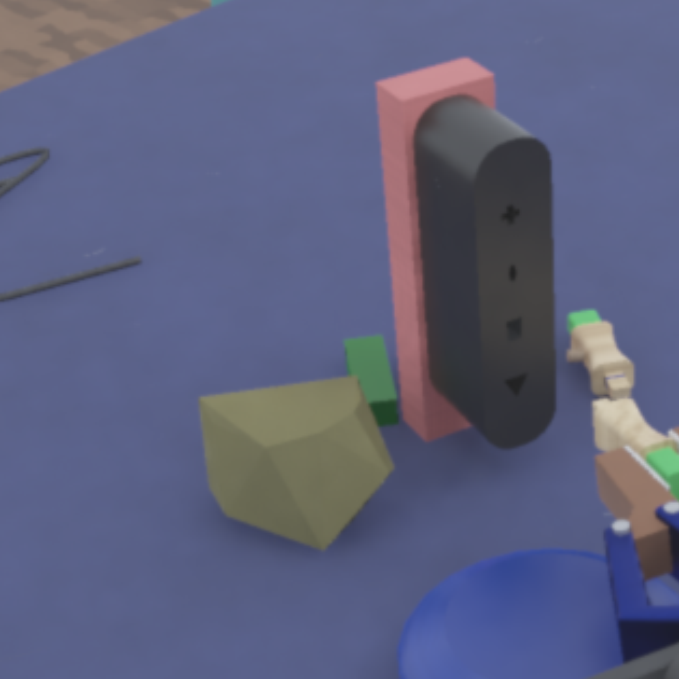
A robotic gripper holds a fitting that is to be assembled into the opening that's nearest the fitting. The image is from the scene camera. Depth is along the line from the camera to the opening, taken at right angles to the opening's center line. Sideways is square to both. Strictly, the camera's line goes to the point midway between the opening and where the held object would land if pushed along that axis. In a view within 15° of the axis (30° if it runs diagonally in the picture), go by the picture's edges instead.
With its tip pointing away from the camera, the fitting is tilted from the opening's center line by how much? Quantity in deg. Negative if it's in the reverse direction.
9

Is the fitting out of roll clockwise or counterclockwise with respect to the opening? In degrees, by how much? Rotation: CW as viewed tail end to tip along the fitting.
Hard to tell from this view: probably between 21° clockwise and 12° counterclockwise. A closer look or another angle would help.

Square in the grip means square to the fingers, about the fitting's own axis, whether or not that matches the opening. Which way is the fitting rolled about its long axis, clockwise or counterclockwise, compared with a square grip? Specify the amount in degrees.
Can't tell exactly from this view: probably between 15° clockwise and 17° counterclockwise. I'd look again from closer, or from another side.

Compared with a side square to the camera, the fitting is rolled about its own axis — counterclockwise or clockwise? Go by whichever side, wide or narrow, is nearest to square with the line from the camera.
Clockwise

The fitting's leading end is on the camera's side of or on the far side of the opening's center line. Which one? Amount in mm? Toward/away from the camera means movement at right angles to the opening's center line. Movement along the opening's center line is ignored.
2 mm to the far side
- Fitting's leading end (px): (600, 409)
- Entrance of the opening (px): (514, 329)
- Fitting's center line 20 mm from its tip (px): (630, 438)
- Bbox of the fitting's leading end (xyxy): [592, 397, 607, 421]
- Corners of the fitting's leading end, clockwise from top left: (592, 401), (606, 397), (607, 417), (594, 421)
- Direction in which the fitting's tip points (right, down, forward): [-0.35, -0.44, 0.83]
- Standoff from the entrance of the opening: 49 mm
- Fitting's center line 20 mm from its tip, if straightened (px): (638, 442)
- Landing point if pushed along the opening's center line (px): (514, 337)
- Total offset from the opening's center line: 3 mm
